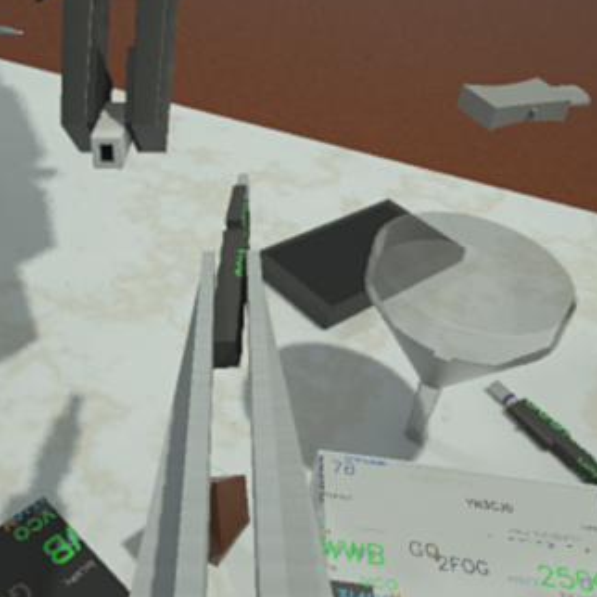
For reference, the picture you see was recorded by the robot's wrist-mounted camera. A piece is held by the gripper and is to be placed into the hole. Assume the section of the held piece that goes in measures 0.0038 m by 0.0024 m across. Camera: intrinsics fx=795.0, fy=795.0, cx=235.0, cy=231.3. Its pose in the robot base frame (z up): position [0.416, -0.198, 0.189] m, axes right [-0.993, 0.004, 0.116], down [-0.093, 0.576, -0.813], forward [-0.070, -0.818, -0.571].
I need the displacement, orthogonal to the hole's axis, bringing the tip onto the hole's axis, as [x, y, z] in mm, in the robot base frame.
[32.5, -1.3, 2.1]
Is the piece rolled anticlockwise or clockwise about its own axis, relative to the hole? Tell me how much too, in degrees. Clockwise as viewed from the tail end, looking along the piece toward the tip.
Can't tell exactly from this view: somewhere between 15.0° clockwise and 15.0° anticlockwise. I'd look again from closer, or from another side.
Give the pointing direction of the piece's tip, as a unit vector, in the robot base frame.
[-0.08, -0.99, -0.07]
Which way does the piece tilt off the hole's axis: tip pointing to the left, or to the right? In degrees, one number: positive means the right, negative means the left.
+2.2
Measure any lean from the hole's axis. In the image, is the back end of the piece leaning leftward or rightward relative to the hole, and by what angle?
Leftward, 2.2°
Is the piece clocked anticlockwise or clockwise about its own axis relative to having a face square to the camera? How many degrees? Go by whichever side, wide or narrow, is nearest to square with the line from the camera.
Can't tell exactly from this view: somewhere between 12.0° clockwise and 18.0° anticlockwise. A closer look or another angle would help.
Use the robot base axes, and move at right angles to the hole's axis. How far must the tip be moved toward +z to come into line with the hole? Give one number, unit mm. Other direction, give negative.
+2.1
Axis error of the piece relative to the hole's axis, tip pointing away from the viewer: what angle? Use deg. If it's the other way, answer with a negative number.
-1.2
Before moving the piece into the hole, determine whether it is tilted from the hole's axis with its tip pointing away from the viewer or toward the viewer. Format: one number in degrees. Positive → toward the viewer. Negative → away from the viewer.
+1.2
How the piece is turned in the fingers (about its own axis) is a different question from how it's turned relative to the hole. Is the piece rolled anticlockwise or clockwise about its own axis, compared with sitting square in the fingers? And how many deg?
Unclear from this view: probably between 2.0° clockwise and 28.0° anticlockwise. I'd look again from closer, or from another side.
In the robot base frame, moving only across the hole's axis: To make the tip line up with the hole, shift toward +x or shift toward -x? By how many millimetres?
+x, 32.5 mm
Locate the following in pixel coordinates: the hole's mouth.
(106,153)
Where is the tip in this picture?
(244,180)
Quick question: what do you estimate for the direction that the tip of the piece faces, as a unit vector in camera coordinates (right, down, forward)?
[0.06, -0.51, 0.86]
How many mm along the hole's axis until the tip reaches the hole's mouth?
1.4 mm
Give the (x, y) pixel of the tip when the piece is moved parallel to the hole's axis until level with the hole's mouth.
(244,177)
